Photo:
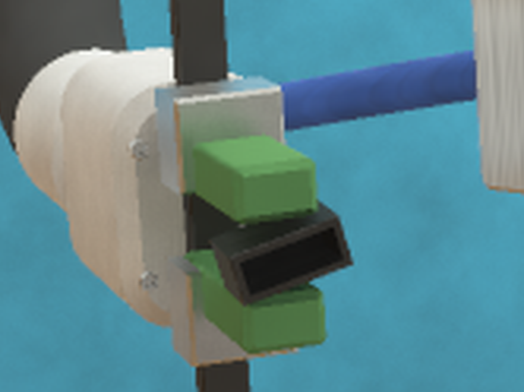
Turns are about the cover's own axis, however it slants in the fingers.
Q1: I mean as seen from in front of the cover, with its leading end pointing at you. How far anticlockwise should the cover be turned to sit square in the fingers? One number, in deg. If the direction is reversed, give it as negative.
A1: -14
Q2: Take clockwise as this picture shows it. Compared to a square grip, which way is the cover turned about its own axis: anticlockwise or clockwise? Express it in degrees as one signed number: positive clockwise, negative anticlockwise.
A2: -14
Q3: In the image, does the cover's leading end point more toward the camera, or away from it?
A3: Toward
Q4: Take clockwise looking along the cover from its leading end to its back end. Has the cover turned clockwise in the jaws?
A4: No
